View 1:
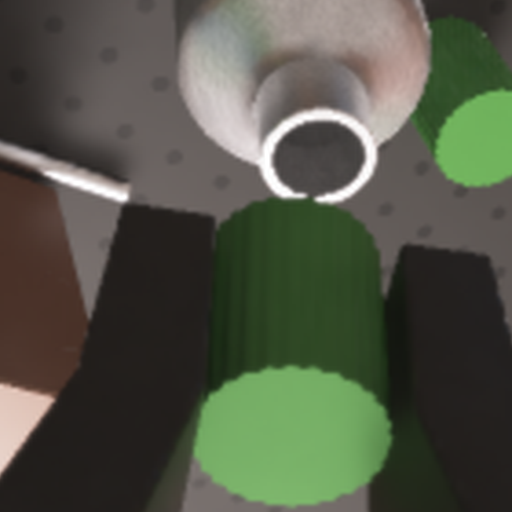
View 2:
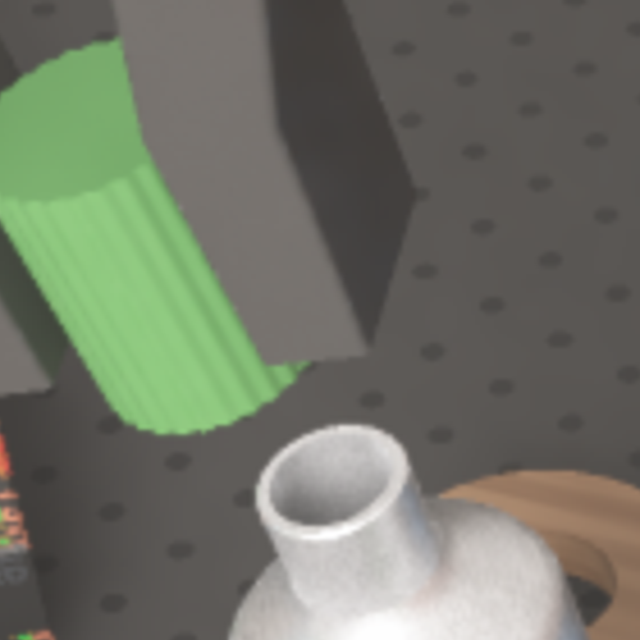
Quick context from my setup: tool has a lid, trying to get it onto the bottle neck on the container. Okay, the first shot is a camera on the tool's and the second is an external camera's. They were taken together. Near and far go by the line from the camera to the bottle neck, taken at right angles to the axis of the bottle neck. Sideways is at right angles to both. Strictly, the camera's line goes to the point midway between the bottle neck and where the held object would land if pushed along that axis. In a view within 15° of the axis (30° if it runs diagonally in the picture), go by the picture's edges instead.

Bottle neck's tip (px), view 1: [318, 159]
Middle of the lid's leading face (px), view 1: [291, 266]
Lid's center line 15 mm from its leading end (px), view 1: [291, 361]
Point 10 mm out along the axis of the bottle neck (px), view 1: [326, 212]
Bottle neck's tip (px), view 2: [330, 479]
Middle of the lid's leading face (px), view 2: [213, 352]
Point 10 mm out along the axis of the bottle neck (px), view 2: [295, 398]
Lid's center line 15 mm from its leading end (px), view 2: [139, 220]
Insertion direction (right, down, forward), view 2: [0.15, 0.60, 0.78]
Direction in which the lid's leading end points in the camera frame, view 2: [0.23, 0.60, 0.76]
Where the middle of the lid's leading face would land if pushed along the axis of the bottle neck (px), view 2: [280, 496]
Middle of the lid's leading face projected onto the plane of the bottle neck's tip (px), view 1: [279, 168]

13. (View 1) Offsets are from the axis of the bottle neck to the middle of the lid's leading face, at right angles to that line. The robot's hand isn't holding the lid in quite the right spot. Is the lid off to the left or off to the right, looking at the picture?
It's off to the left.

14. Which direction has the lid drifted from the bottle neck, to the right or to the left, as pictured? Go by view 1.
It has drifted to the left.

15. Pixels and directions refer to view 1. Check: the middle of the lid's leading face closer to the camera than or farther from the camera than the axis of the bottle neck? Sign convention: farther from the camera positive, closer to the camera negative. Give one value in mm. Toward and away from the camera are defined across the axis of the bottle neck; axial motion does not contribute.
0.6

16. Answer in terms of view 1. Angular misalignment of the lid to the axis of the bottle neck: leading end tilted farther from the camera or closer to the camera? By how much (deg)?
2° farther

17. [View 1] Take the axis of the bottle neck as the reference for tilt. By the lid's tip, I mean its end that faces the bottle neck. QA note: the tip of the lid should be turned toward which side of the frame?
Left

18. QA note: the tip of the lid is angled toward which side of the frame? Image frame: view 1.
Right
